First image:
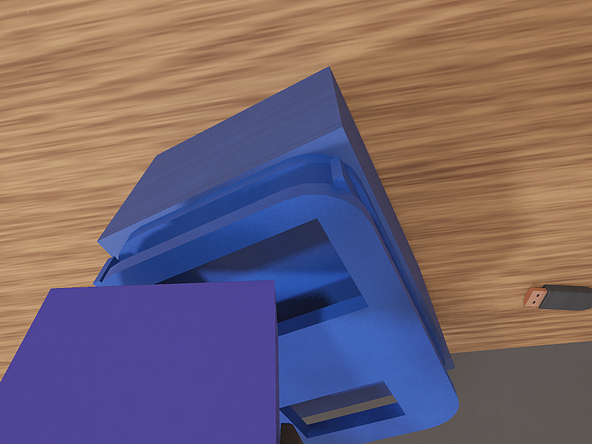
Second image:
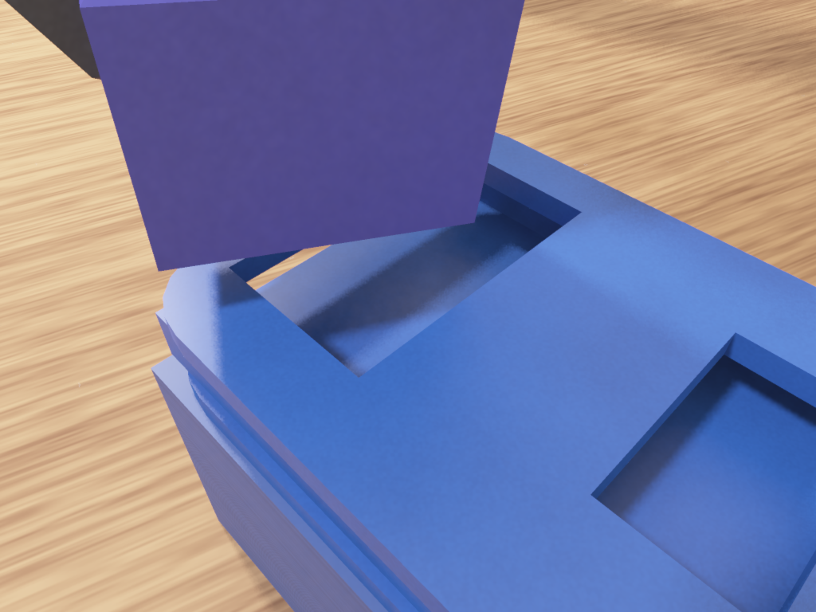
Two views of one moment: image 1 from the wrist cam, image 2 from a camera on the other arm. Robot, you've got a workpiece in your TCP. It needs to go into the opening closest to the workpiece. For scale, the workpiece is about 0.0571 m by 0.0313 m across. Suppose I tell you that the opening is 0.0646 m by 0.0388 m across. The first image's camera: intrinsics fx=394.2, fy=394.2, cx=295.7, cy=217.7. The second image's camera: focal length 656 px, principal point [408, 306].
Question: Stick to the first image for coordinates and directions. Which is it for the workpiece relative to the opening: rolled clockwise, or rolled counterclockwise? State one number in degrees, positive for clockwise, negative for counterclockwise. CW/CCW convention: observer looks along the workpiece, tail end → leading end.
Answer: 27
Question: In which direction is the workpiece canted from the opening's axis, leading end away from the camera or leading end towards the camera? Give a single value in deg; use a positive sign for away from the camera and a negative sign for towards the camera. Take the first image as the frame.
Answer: -5
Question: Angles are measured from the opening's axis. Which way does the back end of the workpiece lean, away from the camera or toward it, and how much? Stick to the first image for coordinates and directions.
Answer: Away from the camera, 5 degrees.
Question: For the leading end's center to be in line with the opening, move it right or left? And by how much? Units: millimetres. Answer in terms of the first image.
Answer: 20.4 mm right
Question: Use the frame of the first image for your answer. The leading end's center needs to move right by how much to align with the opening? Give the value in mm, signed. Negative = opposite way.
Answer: 20.4
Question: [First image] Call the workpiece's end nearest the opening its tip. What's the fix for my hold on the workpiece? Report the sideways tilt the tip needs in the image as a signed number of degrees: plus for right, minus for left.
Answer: 5°
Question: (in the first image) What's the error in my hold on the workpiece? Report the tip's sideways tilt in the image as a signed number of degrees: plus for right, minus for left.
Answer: -5°
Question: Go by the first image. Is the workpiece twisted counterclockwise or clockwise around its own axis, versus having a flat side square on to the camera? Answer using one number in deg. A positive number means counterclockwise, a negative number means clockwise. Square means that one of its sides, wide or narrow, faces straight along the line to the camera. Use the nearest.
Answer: 18
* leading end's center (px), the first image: [176, 318]
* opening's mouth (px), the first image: [251, 300]
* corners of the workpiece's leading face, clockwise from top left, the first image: [55, 288], [272, 280], [276, 342], [94, 350]
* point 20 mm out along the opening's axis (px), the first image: [243, 354]
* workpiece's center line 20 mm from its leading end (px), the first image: [161, 386]
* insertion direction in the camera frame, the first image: [0.01, -0.57, 0.82]
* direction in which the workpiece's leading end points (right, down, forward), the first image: [-0.05, -0.65, 0.76]
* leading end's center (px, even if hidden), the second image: [308, 191]
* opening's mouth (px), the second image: [413, 238]
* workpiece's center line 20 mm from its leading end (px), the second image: [304, 100]
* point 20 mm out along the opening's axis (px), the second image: [413, 155]
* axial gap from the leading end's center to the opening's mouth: 12.3 mm
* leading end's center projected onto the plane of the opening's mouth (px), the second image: [314, 240]
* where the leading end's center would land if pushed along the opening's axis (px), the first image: [186, 287]
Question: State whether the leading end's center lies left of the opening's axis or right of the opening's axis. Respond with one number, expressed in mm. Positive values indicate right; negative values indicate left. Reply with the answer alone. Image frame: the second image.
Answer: -20.4
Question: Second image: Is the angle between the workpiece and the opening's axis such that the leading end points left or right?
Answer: left
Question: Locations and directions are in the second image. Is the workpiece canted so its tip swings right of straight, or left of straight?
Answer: Left
